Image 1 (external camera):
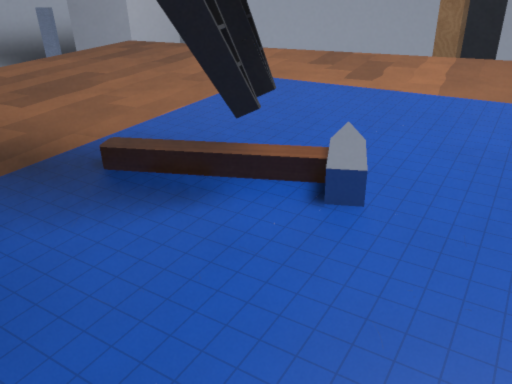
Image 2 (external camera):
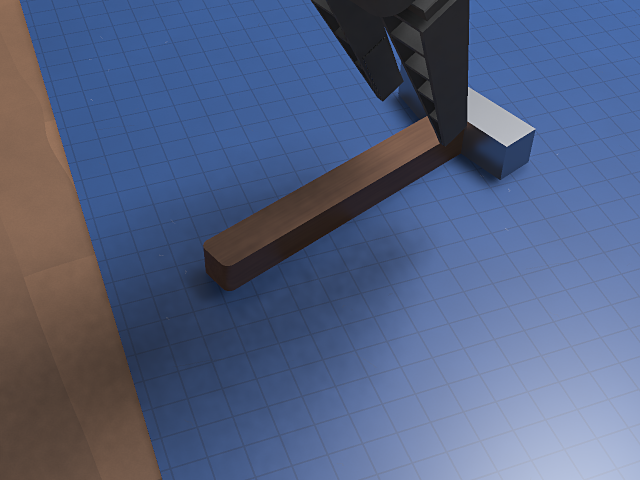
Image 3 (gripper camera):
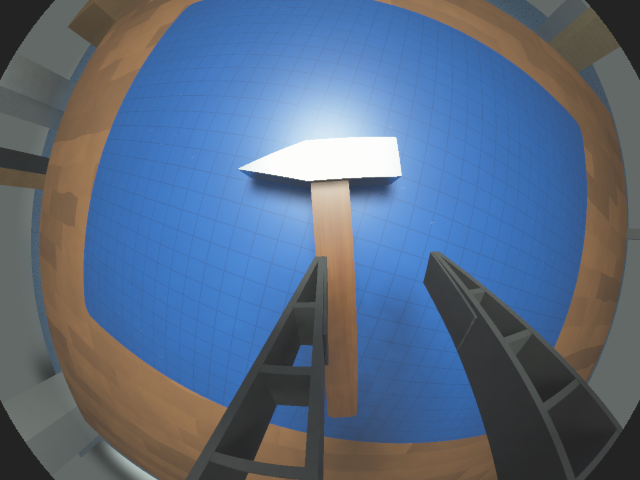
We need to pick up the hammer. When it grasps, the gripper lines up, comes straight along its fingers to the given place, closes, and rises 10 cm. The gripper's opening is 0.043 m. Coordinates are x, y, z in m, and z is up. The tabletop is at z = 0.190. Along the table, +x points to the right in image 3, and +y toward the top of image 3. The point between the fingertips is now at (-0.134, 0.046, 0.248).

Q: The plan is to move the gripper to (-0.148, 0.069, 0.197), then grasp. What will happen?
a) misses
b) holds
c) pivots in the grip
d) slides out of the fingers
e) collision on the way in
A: b

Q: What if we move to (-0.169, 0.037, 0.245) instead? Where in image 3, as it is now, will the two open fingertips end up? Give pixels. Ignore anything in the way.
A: (249, 288) and (347, 287)

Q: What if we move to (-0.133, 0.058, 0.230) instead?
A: (331, 240) and (415, 238)

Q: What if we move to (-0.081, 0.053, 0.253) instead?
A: (452, 255) and (516, 250)

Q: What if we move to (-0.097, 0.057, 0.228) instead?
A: (401, 243) and (469, 240)

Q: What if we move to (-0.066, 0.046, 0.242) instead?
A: (464, 266) and (518, 260)

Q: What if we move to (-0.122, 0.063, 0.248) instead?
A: (357, 230) and (450, 227)

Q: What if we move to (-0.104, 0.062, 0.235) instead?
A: (391, 233) and (466, 231)
